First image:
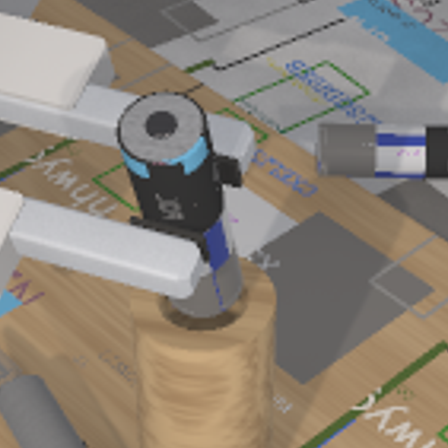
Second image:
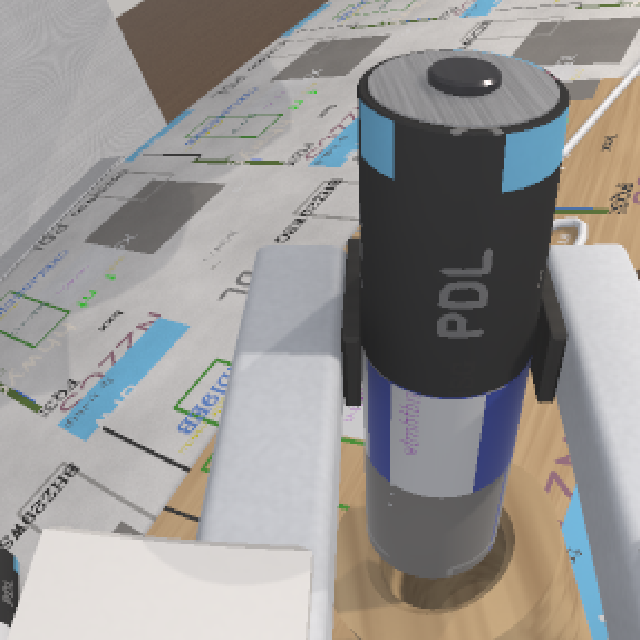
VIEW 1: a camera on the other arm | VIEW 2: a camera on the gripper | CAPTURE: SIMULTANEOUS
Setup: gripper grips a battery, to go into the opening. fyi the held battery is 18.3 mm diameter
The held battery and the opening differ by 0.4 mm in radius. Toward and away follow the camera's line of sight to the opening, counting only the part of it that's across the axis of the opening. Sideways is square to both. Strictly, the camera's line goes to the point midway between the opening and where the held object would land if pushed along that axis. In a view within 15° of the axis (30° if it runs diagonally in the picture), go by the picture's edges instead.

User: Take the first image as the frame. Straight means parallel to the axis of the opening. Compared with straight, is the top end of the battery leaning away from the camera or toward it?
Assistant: Toward
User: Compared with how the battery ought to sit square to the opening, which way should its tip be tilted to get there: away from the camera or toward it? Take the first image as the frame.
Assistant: Toward it
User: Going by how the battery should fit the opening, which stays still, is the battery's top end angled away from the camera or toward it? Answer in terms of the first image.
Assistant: The top end is angled 17.1 degrees toward the camera.
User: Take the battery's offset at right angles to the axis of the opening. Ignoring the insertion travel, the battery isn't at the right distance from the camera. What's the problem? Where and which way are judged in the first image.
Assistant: It's too close to the camera.
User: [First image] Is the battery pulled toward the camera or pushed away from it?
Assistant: pulled
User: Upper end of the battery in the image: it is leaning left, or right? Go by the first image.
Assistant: left
